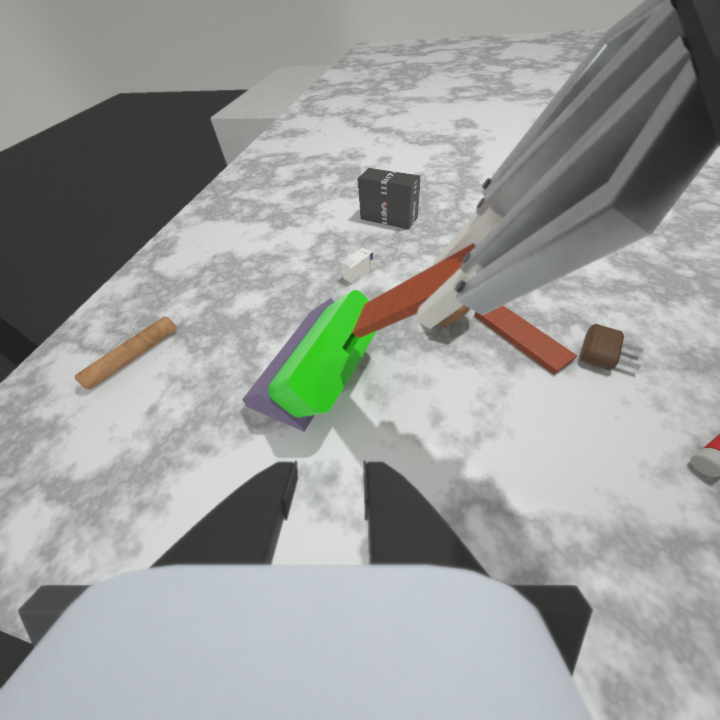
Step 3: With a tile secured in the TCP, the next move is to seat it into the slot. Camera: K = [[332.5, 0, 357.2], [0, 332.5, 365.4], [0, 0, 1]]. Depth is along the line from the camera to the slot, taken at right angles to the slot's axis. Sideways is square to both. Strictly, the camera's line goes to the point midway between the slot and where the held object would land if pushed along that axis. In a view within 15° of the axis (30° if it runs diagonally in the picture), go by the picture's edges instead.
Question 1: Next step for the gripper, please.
Roll the tile 9 degrees clockwise, as seen from its back end. Shift the tile 8.7 mm down in the image and 8.1 mm away from the camera. Then slide it straight in.
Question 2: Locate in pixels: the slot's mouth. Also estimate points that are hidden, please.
x=353, y=338
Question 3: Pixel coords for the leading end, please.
x=361, y=320
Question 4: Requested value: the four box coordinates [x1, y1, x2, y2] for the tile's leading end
[351, 303, 371, 338]
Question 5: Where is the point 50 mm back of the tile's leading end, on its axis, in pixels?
x=415, y=294
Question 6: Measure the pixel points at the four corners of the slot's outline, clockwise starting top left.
x=357, y=323, x=364, y=330, x=349, y=354, x=342, y=347
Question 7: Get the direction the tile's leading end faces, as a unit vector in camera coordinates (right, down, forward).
[-0.58, 0.18, 0.79]
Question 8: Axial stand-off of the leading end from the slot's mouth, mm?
26.1 mm
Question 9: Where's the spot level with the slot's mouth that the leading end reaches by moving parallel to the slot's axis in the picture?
x=340, y=331
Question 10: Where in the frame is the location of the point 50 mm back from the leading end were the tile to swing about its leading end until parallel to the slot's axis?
x=416, y=292
